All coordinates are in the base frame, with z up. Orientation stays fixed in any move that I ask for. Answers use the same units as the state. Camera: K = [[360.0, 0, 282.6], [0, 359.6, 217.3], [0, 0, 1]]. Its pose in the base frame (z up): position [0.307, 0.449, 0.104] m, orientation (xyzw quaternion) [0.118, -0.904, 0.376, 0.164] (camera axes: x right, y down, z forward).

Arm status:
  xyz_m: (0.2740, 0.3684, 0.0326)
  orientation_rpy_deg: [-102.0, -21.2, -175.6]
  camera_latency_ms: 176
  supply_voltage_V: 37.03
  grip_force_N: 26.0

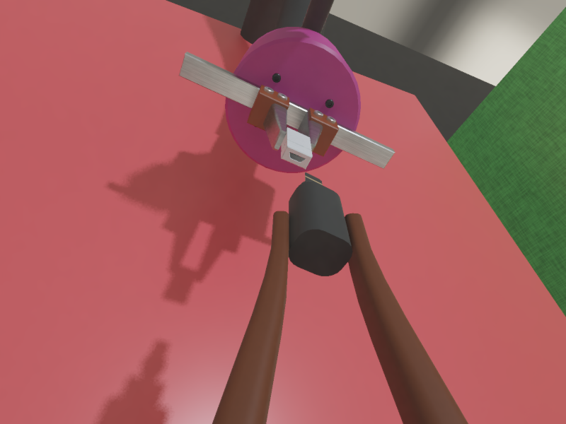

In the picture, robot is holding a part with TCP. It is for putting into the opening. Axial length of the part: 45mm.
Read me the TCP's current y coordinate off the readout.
0.3684
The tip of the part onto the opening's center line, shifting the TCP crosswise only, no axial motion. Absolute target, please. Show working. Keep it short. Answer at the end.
Now at (0.2740, 0.3684, 0.0326)
Move by (0.0040, 0.0008, -0.0039)
x: 0.2740 + 0.0040 = 0.2780
y: 0.3684 + 0.0008 = 0.3692
z: 0.0326 - 0.0039 = 0.0287
Answer: (0.2780, 0.3692, 0.0287)
